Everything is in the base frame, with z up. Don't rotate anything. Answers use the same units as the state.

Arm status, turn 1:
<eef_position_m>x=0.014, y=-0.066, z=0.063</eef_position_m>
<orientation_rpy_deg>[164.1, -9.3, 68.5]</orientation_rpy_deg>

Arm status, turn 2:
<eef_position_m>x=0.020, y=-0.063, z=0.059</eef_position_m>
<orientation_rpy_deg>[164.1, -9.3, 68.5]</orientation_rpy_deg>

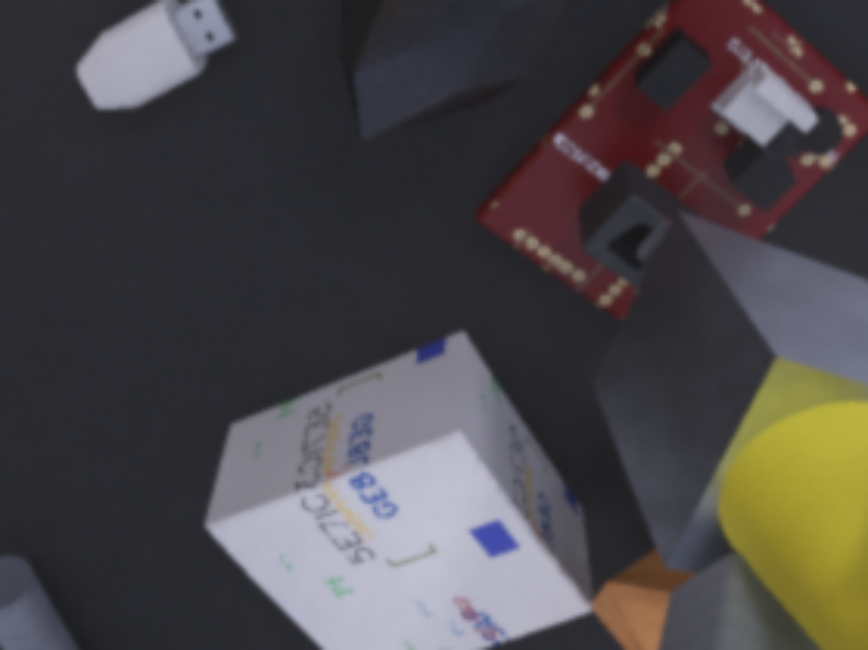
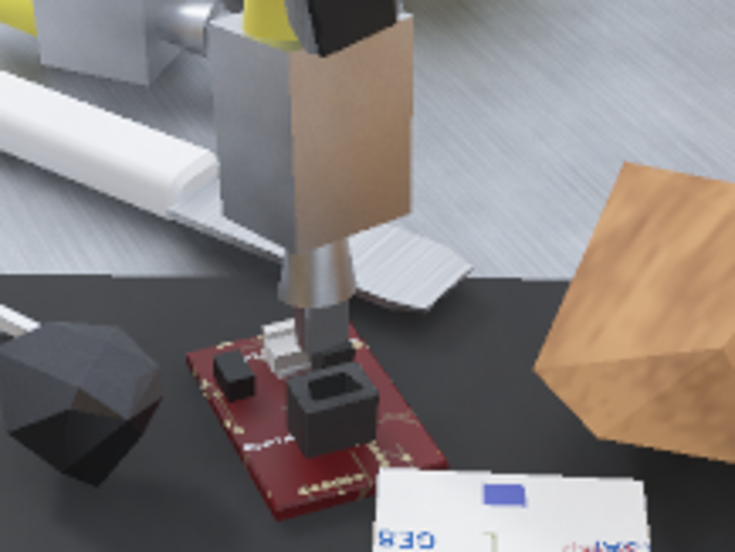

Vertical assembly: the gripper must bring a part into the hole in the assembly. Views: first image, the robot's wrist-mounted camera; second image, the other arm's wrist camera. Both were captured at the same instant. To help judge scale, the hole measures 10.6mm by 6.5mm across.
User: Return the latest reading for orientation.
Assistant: [164.1, -9.3, 68.5]
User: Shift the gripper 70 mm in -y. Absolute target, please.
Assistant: x=0.020, y=-0.133, z=0.059
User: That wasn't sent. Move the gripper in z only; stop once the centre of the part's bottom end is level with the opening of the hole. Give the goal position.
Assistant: x=0.020, y=-0.063, z=0.053
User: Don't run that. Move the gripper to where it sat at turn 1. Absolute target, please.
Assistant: x=0.014, y=-0.066, z=0.063
